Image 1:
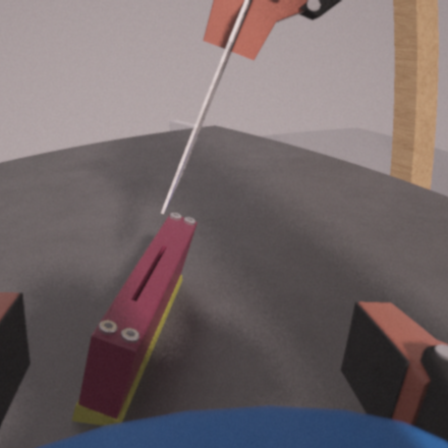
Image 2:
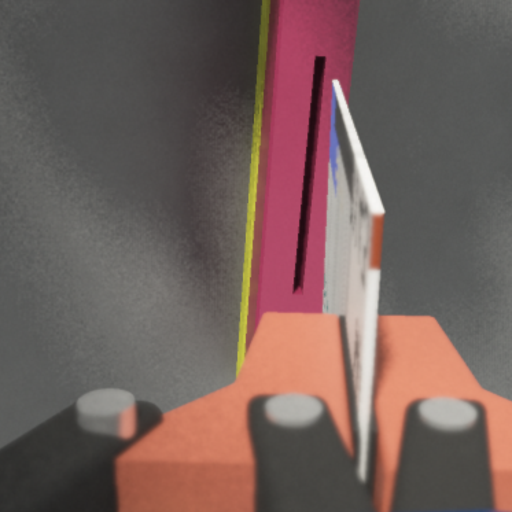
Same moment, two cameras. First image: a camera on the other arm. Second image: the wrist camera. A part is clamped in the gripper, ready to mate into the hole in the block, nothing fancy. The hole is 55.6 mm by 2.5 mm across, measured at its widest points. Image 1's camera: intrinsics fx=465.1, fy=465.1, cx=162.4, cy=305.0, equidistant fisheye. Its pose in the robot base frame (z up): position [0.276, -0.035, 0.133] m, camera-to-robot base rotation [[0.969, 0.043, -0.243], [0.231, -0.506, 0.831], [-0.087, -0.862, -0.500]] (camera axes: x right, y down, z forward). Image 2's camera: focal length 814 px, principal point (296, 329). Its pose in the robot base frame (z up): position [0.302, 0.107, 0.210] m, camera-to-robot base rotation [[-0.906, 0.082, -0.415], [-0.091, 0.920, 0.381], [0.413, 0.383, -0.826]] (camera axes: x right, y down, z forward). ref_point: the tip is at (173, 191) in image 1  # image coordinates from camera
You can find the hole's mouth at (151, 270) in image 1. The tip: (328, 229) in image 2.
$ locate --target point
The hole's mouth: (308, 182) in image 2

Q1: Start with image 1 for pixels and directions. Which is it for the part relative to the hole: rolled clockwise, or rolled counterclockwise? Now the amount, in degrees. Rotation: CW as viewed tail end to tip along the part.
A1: 4 deg counterclockwise
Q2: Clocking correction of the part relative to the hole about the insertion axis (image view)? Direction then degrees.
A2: CW 4 deg
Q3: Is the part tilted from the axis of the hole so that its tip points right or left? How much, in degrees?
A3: 5 deg left
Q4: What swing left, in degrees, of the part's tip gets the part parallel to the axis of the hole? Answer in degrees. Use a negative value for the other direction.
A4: -5
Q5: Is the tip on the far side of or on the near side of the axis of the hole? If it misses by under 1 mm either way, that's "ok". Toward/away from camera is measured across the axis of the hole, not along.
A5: ok
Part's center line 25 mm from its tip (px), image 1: (194, 137)
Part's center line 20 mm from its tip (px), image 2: (332, 264)
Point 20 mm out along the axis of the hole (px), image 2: (317, 203)
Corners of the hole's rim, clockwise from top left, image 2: (315, 55), (326, 56), (302, 294), (292, 294)
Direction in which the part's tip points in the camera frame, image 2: [0.00, -0.40, 0.92]
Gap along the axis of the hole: 38.8 mm
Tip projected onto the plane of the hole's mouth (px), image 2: (308, 183)
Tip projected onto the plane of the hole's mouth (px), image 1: (151, 269)
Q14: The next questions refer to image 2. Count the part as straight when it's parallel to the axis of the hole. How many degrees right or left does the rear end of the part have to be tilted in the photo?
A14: 5° right.
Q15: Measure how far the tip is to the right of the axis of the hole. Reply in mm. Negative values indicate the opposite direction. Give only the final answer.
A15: 0.0
